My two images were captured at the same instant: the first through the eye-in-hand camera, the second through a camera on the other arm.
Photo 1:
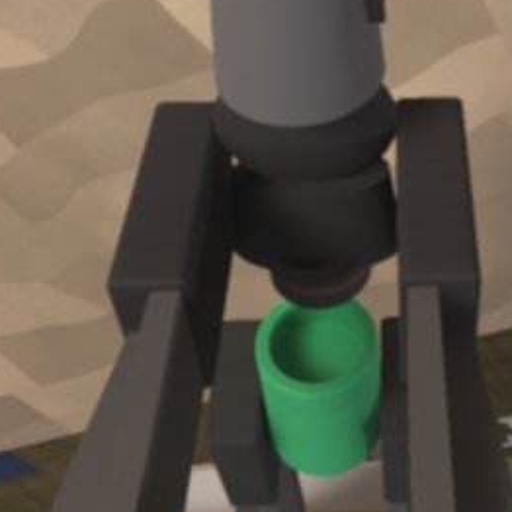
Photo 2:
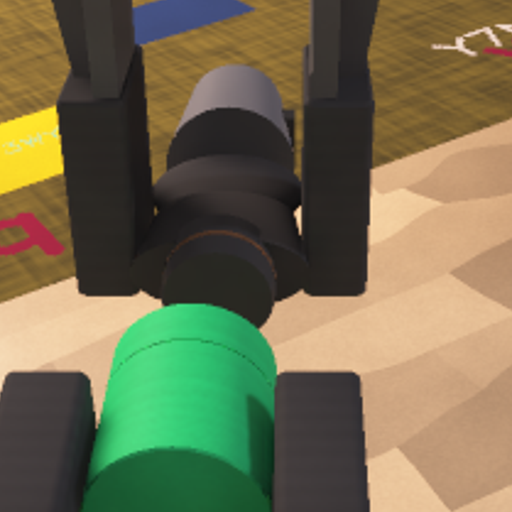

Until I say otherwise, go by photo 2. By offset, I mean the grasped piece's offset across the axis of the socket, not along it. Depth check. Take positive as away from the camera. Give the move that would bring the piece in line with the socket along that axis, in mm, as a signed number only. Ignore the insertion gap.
-0.6
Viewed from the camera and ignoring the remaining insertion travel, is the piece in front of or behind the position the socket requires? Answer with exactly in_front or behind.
behind
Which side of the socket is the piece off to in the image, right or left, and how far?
Right, 1.7 mm
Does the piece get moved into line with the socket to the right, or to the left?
left
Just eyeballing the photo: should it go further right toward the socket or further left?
It should go further left.
